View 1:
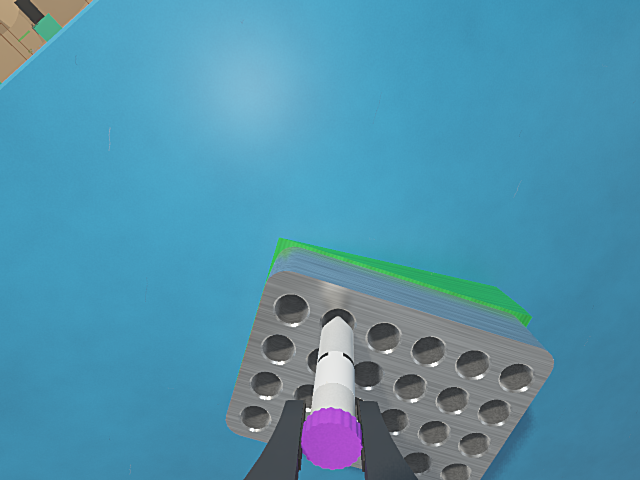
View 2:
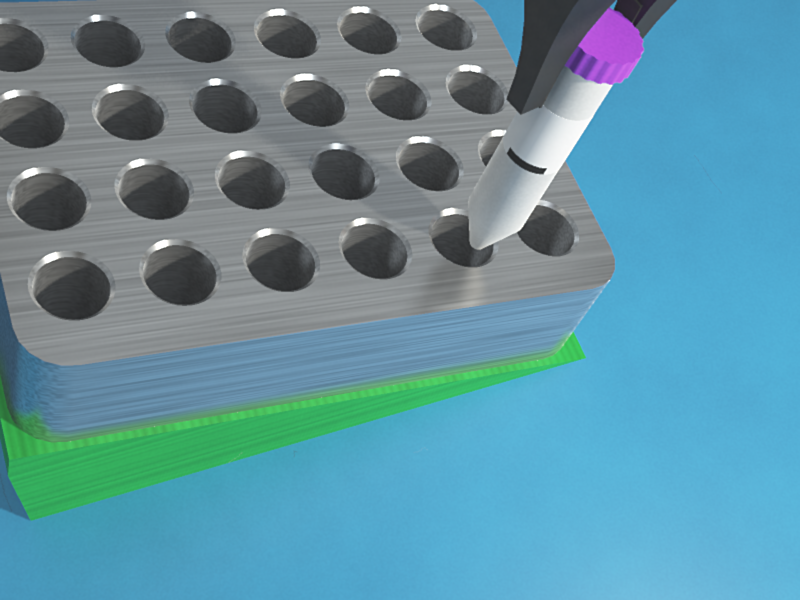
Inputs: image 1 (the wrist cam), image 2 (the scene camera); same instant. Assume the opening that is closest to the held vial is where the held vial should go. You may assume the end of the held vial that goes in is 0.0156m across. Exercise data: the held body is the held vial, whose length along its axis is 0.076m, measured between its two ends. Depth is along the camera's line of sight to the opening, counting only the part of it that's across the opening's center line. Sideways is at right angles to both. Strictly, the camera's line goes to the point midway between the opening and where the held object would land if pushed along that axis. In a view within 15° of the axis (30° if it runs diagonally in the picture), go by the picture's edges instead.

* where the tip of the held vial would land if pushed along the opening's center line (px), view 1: [338, 317]
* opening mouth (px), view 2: [463, 237]
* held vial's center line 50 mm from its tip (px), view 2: [554, 114]
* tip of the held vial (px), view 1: [338, 319]
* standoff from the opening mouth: 2.4 mm
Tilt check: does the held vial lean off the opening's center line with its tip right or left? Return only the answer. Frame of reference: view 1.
right
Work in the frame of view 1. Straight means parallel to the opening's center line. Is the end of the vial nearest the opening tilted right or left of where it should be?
right
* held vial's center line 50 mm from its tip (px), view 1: [334, 388]
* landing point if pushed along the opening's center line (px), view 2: [473, 249]
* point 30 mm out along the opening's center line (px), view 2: [502, 164]
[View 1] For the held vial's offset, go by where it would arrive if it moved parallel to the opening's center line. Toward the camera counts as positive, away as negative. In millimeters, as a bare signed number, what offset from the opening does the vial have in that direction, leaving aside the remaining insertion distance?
4.3
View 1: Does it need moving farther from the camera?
Yes.
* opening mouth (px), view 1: [338, 324]
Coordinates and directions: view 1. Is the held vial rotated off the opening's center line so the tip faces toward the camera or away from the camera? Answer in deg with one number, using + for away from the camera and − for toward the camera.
1
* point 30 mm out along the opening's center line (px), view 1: [338, 361]
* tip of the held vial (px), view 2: [476, 243]
